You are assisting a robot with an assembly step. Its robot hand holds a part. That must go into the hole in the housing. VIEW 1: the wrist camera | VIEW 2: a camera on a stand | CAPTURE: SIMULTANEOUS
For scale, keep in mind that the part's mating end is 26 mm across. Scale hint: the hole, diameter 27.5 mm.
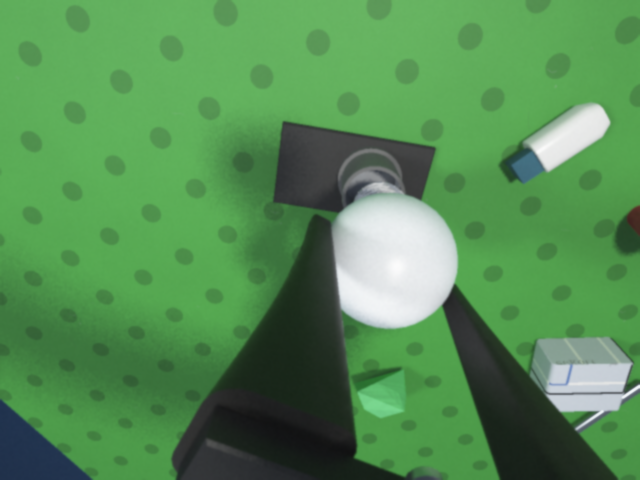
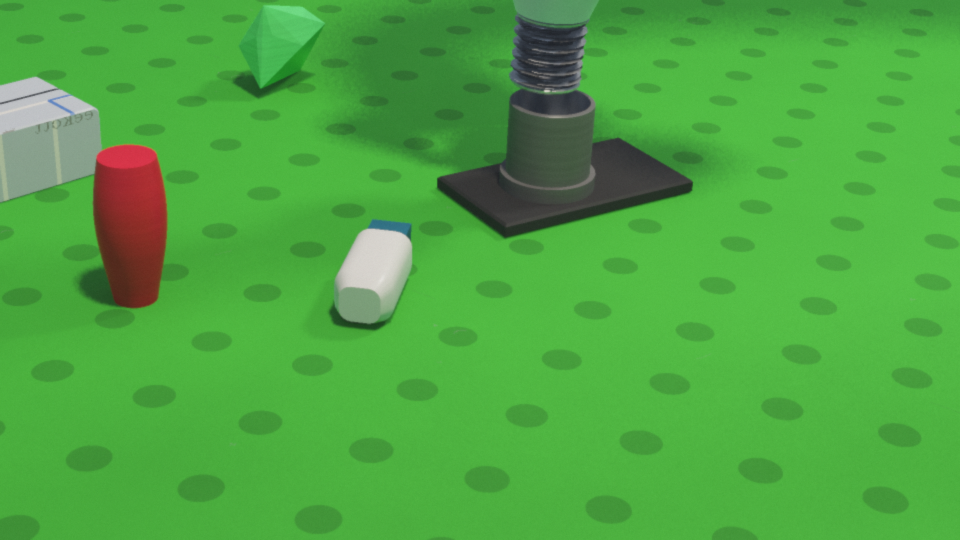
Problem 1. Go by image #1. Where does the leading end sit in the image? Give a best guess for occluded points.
(379, 206)
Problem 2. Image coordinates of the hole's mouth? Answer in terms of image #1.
(373, 197)
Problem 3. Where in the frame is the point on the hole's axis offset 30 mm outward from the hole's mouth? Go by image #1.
(379, 221)
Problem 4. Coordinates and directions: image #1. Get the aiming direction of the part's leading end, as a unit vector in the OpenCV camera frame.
[0.08, -0.41, 0.91]
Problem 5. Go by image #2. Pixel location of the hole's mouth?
(552, 100)
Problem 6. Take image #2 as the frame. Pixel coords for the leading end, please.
(544, 82)
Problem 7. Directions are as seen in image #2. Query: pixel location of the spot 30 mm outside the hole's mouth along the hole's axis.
(558, 19)
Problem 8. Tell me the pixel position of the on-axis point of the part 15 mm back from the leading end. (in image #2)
(549, 42)
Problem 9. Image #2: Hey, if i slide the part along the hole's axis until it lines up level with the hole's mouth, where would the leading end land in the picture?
(543, 100)
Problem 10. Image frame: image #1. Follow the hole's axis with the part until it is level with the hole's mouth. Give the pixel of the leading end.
(378, 201)
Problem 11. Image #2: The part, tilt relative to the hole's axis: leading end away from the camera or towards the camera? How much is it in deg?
1° towards
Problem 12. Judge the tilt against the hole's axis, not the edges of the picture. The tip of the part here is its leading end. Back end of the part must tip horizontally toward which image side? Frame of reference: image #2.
Left
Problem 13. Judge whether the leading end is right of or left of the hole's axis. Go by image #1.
Right
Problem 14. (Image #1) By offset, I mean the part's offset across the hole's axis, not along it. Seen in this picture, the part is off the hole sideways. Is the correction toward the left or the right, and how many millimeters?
Toward the left, 1.7 mm
